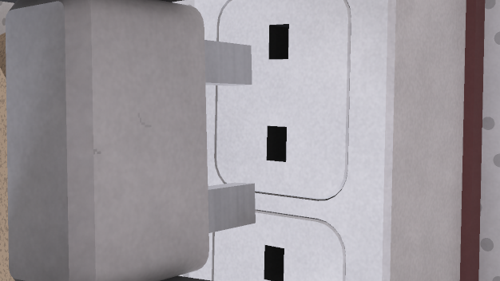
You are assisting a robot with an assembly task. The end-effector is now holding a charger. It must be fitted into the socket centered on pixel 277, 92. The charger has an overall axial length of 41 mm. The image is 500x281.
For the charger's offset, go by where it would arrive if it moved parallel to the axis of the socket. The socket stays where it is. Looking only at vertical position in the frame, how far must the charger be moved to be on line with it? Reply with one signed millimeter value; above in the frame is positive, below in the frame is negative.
+7.6 mm
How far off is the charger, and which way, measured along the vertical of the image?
7.6 mm toward the bottom
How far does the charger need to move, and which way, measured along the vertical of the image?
7.6 mm toward the top
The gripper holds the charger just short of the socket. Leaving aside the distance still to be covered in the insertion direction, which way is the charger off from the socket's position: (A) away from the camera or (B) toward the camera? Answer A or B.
B
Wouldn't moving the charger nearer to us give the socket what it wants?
No
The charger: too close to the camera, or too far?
Too close
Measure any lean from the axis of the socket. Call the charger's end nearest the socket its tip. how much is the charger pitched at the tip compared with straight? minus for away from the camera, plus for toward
-3°
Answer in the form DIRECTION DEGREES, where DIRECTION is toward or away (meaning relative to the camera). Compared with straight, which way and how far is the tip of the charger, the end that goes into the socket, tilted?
away 3
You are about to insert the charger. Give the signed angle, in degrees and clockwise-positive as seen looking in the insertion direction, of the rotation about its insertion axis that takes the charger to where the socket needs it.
+3°
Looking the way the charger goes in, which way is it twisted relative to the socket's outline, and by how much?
Counterclockwise, 3°
